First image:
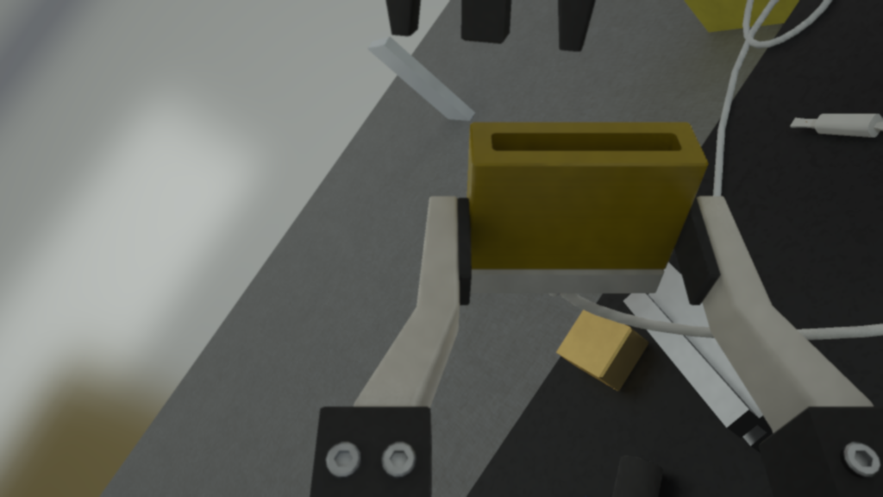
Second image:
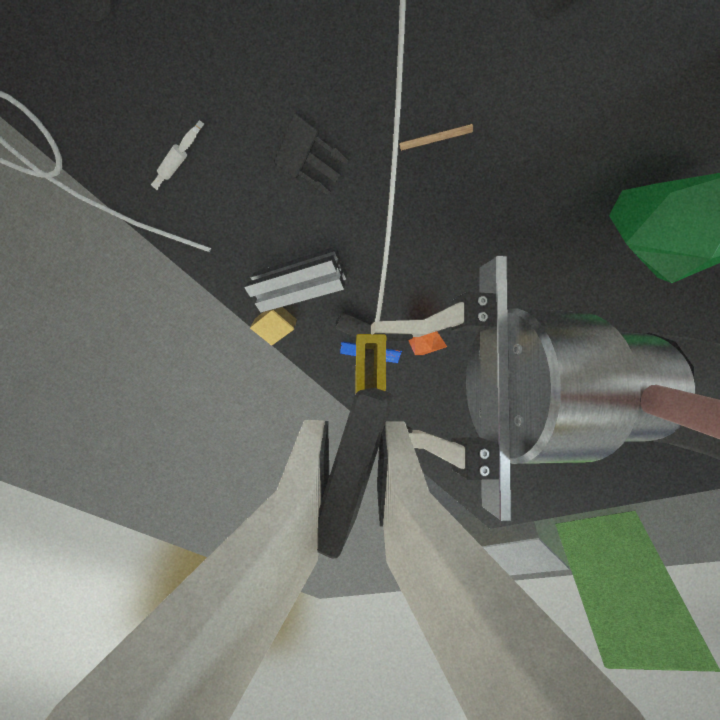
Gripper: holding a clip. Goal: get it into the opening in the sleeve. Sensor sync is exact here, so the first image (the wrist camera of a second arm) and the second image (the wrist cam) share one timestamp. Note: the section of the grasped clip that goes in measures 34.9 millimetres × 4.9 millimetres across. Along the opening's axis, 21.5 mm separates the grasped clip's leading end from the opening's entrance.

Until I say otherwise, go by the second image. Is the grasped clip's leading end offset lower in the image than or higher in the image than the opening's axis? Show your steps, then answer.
Leading end at (375, 437), opening at (370, 382)
Gap along the axis ≈ 21.5 mm
Pushed straight in, it lands at (372, 428)
Its miss has a component of 45.9 px down in the image
Scale that way ≈ 2.28 px/mm
Offset = 45.9 / 2.28 = 20.1 mm
Answer: Lower

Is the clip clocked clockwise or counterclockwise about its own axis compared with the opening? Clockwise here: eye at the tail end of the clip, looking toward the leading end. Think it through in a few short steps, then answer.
Across its leading end, its midline runs from (369, 434) to (381, 439)
Matched to the opening, that would run from (368, 436) to (381, 437)
So it's rolled about 17° clockwise
Answer: Clockwise

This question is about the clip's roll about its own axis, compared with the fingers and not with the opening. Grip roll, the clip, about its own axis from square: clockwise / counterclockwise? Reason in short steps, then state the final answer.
Across its leading end, its midline runs from (369, 434) to (381, 439)
Square in the fingers, that would run from (368, 436) to (381, 437)
So it's rolled about 17° clockwise
Answer: Clockwise
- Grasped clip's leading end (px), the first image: (485, 38)
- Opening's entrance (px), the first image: (585, 141)
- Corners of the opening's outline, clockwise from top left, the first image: (490, 132), (675, 132), (683, 151), (492, 151)
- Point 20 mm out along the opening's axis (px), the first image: (606, 44)
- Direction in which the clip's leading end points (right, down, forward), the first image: [0.01, 0.81, 0.59]
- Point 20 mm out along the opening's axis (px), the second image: (373, 383)
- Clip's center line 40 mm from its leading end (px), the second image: (354, 464)
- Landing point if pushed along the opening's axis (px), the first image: (479, 144)

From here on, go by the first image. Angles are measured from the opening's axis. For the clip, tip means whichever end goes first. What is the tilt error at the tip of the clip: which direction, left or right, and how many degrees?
Right, 2°

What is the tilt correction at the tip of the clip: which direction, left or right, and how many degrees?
Left, 2°
